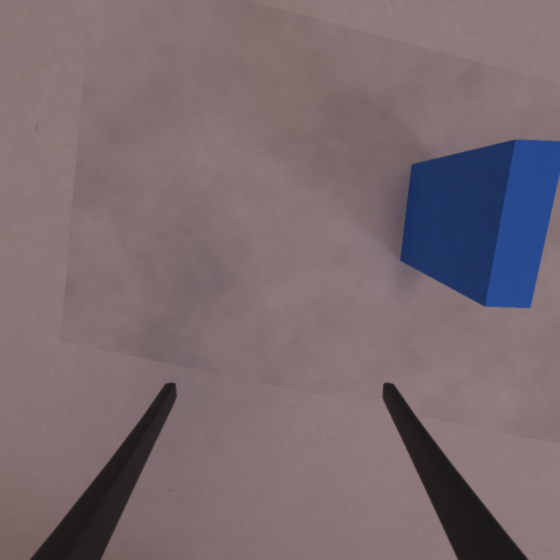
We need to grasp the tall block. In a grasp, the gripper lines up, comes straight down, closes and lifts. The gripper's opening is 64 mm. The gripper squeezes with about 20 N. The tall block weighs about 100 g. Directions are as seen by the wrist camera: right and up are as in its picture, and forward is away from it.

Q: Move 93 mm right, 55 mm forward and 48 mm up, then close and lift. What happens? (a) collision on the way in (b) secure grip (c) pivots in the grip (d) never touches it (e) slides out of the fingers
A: b

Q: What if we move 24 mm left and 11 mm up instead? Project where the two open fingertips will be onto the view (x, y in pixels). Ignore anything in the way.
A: (100, 354) and (306, 354)

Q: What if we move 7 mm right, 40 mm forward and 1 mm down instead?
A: (220, 363) and (370, 364)

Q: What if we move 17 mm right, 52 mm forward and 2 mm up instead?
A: (246, 350) and (385, 350)

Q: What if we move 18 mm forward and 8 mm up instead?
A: (191, 352) and (367, 352)
